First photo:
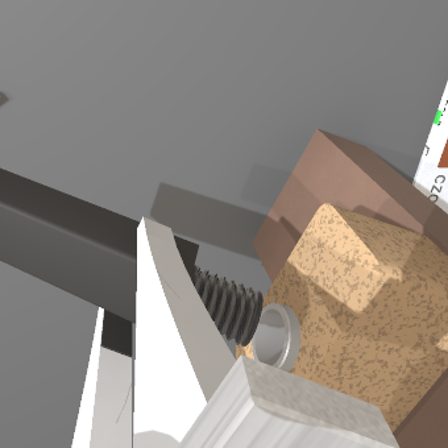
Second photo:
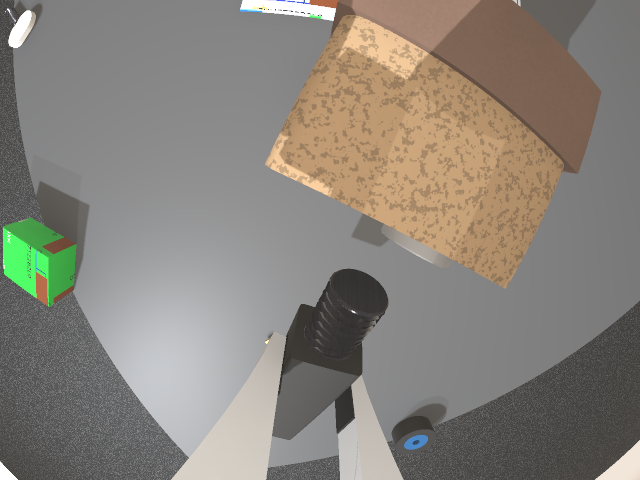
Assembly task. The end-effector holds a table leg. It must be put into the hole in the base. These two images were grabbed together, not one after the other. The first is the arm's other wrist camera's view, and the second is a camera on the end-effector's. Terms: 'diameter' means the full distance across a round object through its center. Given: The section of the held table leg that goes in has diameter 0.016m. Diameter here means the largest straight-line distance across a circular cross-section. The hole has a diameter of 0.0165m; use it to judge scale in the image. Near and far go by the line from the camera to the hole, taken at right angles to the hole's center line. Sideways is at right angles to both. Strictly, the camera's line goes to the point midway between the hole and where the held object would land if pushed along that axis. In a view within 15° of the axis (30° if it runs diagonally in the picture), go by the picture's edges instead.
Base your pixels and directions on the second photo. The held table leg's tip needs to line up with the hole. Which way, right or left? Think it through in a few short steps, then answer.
Tip at (361, 289), hole at (413, 249)
Gap along the axis ≈ 13.4 mm
Pushed straight in, it lands at (388, 240)
Its miss has a component of 26.5 px left
Scale that way ≈ 4.02 px/mm
Offset = 26.5 / 4.02 = 6.6 mm
Answer: Right
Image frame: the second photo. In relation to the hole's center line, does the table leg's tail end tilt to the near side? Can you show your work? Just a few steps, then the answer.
Tip at (361, 289)
50 mm back along its center line: (298, 383)
If it were straight, that would be at (280, 419)
The difference has a component of 33.1 px to the far side
At about 1.95 px/mm, that's 33.1 / 1.95 = 17.0 mm
Its tail end leans asin(17.0 / 50) = 20° that way, so its tip points to the near side
Answer: No
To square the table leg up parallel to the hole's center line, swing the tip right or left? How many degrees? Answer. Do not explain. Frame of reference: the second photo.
Left, 3 degrees
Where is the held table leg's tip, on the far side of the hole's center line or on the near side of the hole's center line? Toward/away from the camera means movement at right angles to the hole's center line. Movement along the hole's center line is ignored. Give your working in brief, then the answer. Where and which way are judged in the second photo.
The second photo: tip at (361, 289), hole at (413, 249)
The first photo: tip at (253, 319), hole at (269, 337)
Let g be the gap along the axis, d the offset away from the second photo's camera, and s the offset to the right in the second photo
s ≈ -6.6 mm
In the second photo it looks 14.4 mm out along the axis: 1.0 g - 0.09 d = 14.4
In the first photo it looks 4.7 mm out along the axis: 0.85 g + 0.51 d + 0.14 s = 4.7
Solving: g = 13.4 mm, d = -11.3 mm
Answer: Near side
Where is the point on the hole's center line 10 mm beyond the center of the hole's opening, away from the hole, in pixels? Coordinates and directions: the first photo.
(240, 329)
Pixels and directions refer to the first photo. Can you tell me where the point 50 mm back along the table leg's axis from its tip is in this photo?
(88, 249)
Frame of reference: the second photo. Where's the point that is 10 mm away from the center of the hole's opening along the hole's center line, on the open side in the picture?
(395, 281)
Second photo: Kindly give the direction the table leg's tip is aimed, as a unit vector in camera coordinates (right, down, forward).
[0.35, -0.77, -0.53]
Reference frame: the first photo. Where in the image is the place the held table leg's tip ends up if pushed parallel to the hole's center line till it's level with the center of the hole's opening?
(295, 331)
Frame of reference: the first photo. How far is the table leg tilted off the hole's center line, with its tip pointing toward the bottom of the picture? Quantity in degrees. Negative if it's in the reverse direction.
+8
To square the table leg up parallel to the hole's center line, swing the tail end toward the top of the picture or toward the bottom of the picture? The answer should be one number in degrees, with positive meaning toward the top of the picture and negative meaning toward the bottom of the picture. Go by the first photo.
-8
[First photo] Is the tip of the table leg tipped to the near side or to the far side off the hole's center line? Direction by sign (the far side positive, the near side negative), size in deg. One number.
-19
